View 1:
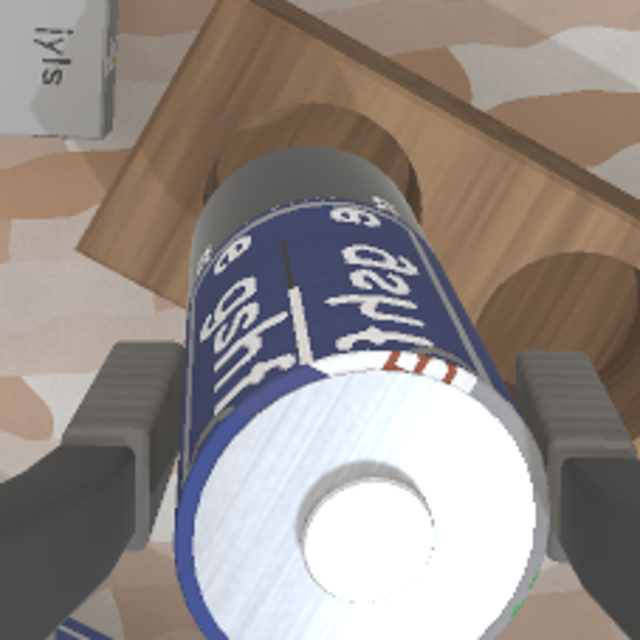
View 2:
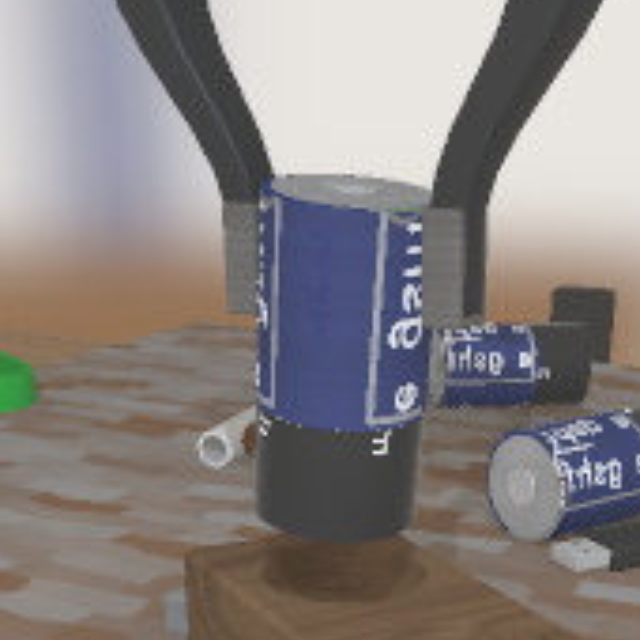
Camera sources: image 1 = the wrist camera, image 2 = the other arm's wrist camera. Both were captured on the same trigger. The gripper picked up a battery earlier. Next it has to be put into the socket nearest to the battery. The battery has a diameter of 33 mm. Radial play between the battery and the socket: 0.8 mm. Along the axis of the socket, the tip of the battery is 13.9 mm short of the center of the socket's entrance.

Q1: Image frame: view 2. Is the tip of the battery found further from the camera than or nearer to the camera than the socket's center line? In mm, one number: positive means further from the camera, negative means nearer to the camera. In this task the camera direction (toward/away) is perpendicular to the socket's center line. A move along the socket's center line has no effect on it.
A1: -1.4

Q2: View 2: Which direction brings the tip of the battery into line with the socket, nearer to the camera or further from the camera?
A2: further

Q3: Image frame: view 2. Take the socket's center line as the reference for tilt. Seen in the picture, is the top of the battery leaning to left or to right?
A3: right

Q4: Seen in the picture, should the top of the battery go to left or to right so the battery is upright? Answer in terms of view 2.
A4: left

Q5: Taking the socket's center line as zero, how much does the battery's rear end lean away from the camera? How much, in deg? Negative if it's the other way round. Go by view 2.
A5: -5

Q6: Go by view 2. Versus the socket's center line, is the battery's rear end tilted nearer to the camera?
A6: yes
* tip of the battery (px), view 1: [305, 255]
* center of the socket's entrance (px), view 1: [312, 210]
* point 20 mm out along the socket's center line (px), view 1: [311, 254]
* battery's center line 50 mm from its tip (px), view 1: [350, 458]
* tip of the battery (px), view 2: [334, 510]
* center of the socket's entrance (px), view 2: [344, 572]
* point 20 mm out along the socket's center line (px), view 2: [344, 478]
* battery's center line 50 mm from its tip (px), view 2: [349, 254]
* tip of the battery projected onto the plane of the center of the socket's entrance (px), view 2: [334, 574]
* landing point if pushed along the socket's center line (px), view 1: [306, 224]
